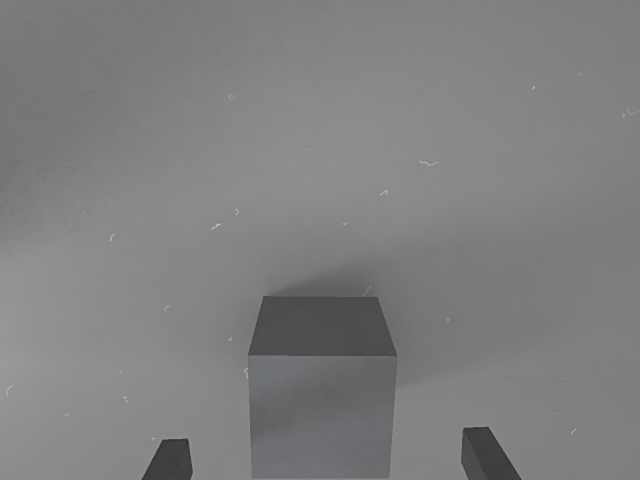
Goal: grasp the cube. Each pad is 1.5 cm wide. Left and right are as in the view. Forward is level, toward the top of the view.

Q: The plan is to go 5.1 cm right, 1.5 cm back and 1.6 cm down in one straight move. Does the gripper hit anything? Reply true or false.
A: true
